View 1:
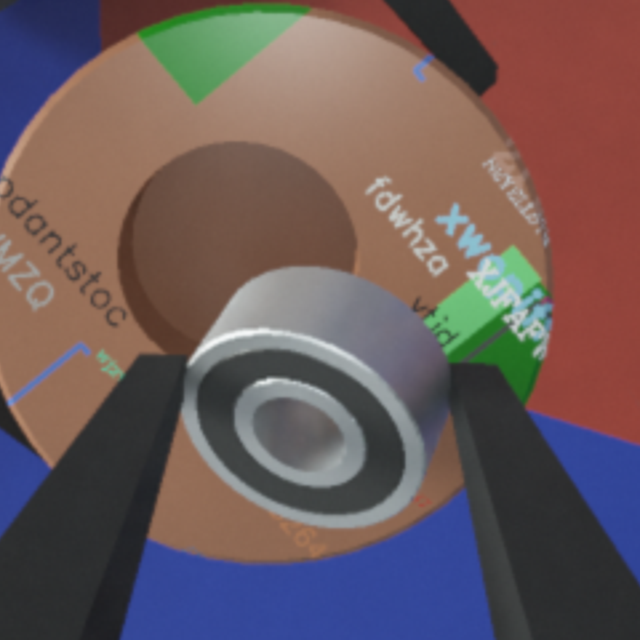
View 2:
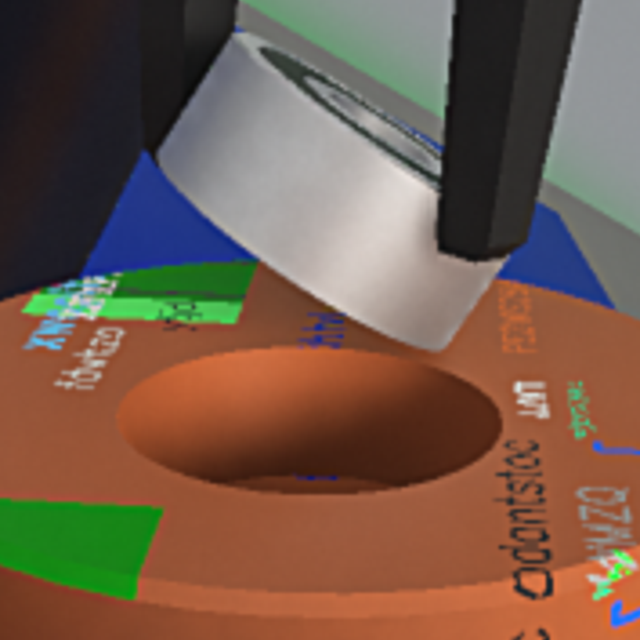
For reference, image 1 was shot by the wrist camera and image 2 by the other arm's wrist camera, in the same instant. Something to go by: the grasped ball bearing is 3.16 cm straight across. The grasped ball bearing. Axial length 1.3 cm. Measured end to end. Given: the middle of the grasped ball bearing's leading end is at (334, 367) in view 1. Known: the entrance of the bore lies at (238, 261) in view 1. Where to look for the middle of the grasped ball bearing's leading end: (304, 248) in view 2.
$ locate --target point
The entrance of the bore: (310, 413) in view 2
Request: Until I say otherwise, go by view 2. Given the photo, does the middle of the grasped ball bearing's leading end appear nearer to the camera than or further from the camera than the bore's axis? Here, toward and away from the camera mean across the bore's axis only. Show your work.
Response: Leading end at (304, 248), bore at (310, 413)
Gap along the axis ≈ 9.1 mm
Pushed straight in, it lands at (302, 341)
Its miss has a component of 71.2 px further from the camera
Scale that way ≈ 4.05 px/mm
Offset = 71.2 / 4.05 = 17.6 mm
Answer: Further
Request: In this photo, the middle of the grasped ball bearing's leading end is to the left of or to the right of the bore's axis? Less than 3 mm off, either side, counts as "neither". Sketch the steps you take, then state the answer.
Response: Leading end at (304, 248), bore at (310, 413)
Gap along the axis ≈ 9.1 mm
Pushed straight in, it lands at (302, 341)
Its miss has a component of 9.9 px to the left
Scale that way ≈ 11.27 px/mm
Offset = 9.9 / 11.27 = 0.9 mm
Answer: neither
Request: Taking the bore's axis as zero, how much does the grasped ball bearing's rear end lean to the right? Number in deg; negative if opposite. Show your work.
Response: Leading end at (304, 248)
10 mm back along its center line: (364, 157)
If it were straight, that would be at (306, 140)
The difference has a component of 58.8 px to the right
At about 11.09 px/mm, that's 58.8 / 11.09 = 5.3 mm
Its rear end leans asin(5.3 / 10) = 32° that way, so its leading end points to the left
Answer: 32
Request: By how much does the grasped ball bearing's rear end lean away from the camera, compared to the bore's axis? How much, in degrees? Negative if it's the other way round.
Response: 5
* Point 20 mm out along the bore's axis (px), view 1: (225, 293)
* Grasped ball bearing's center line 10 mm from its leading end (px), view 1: (307, 419)
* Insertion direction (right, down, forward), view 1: [-0.02, -0.17, 0.98]
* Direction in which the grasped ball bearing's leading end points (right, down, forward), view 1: [0.32, -0.56, 0.77]
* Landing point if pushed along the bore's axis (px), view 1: (334, 348)
